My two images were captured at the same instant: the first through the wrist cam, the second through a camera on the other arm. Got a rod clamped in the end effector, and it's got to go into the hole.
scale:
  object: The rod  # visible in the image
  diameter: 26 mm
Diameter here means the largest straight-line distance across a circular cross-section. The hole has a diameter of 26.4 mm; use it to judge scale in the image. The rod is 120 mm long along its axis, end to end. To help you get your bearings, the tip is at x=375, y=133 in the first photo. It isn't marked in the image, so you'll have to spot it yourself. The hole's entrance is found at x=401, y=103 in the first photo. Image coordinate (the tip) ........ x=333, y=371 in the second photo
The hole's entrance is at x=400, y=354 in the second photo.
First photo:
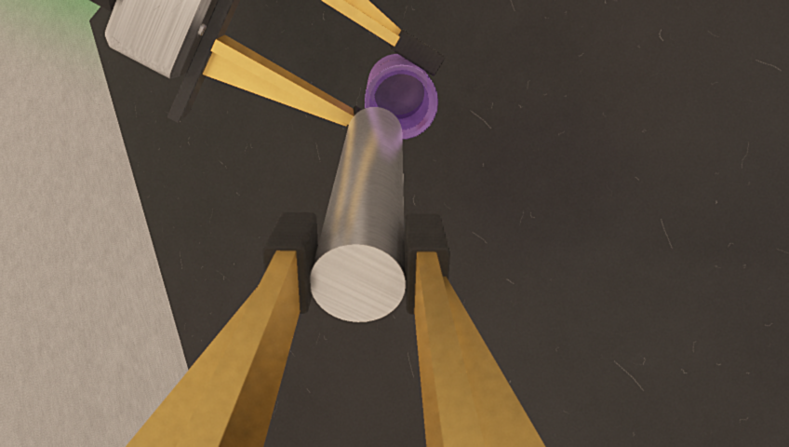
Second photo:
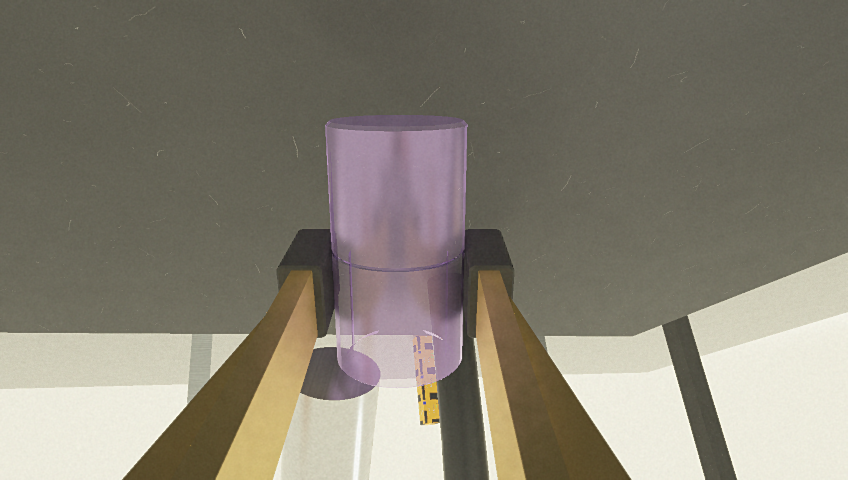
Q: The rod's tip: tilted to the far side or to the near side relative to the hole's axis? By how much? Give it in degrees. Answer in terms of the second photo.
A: near side, 2.9°
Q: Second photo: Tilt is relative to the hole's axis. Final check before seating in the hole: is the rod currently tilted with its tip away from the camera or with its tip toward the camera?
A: It is tilted with its tip 2.9° toward the camera.
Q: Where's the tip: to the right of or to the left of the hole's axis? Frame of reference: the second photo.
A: left
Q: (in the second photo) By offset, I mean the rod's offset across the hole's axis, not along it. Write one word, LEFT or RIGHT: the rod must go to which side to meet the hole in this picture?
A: RIGHT
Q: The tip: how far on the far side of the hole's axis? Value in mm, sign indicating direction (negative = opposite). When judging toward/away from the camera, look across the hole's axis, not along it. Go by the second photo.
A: -1.6
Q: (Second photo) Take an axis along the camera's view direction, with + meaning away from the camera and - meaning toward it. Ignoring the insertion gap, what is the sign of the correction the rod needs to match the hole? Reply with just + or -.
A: +
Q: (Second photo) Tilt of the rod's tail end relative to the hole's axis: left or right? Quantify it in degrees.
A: left, 6.6°
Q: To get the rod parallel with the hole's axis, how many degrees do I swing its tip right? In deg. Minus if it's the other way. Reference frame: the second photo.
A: -6.6
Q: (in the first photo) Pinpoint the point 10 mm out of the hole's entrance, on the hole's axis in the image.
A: x=402, y=107
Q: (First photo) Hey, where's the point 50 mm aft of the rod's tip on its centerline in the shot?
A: x=369, y=177
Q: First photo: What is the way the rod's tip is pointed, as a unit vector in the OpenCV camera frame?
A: [0.01, -0.50, 0.87]
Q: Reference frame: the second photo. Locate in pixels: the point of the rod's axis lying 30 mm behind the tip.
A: x=326, y=459
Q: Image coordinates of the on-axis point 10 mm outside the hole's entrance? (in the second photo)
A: x=400, y=386
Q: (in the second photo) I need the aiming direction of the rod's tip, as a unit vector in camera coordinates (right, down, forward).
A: [0.12, -0.94, -0.33]
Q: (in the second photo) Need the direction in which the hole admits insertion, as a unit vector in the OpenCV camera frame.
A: [0.00, -0.96, -0.29]
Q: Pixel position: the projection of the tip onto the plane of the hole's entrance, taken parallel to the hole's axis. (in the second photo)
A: x=332, y=361
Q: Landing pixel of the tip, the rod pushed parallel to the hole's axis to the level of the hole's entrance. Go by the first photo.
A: x=375, y=132
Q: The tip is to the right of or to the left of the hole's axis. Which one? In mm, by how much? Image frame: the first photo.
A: left, 12.7 mm
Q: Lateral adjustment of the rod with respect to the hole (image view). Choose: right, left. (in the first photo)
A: Right
